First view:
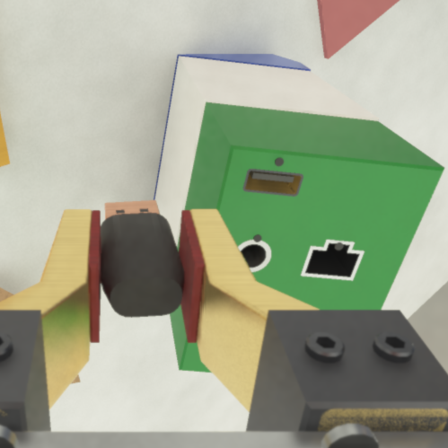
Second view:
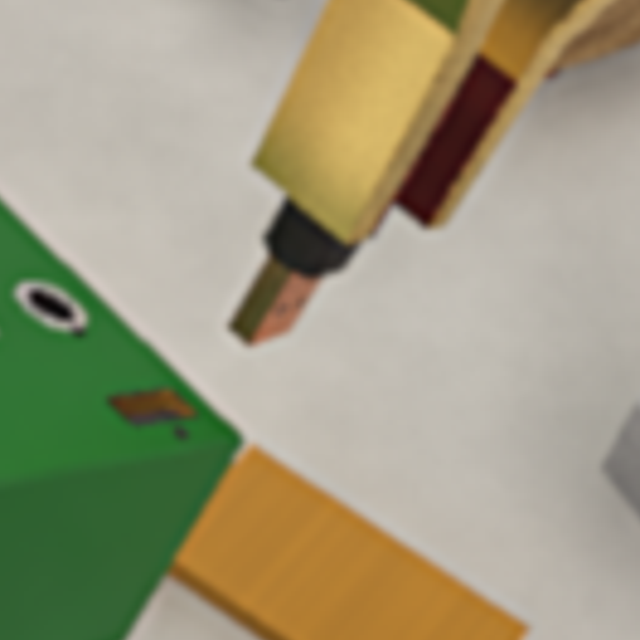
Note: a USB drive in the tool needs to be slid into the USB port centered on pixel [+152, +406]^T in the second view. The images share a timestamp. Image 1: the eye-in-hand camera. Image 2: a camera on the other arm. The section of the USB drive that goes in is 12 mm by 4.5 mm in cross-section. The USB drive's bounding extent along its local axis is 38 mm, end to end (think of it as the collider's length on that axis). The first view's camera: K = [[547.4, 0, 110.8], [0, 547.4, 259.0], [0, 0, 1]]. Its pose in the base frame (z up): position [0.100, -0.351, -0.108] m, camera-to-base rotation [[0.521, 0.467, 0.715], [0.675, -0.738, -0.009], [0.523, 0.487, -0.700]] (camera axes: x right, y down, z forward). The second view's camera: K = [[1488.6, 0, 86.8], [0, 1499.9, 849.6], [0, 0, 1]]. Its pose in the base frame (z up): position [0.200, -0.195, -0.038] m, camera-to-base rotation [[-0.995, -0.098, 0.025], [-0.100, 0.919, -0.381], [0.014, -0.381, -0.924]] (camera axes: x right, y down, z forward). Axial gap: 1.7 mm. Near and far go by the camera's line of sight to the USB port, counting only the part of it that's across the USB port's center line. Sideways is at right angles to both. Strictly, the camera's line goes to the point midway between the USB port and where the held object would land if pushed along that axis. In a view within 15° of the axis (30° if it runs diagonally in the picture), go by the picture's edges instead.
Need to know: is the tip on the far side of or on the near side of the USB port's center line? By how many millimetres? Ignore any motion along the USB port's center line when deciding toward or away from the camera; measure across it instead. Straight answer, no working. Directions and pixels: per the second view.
far side, 32.6 mm

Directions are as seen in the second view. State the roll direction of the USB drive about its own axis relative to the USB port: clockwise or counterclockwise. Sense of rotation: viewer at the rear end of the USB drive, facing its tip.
counterclockwise

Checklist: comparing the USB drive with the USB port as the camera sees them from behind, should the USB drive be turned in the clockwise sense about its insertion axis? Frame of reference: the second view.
Yes

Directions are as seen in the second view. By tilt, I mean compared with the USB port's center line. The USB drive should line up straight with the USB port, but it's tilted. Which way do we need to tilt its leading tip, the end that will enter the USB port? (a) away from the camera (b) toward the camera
b

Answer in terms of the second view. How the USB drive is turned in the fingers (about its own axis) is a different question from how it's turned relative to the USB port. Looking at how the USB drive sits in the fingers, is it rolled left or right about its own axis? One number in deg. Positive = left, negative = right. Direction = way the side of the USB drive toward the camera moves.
-2
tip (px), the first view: (130, 209)
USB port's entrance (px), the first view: (273, 182)
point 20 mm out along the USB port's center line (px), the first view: (299, 222)
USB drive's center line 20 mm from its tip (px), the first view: (137, 250)
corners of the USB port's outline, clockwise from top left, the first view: (249, 170), (301, 175), (295, 194), (244, 189)
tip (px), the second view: (258, 330)
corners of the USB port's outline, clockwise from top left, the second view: (108, 398), (171, 390), (195, 414), (133, 424)
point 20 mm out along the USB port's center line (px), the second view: (231, 260)
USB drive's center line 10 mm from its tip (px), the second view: (295, 268)
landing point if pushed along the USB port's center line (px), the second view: (252, 341)
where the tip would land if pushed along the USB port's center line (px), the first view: (130, 206)
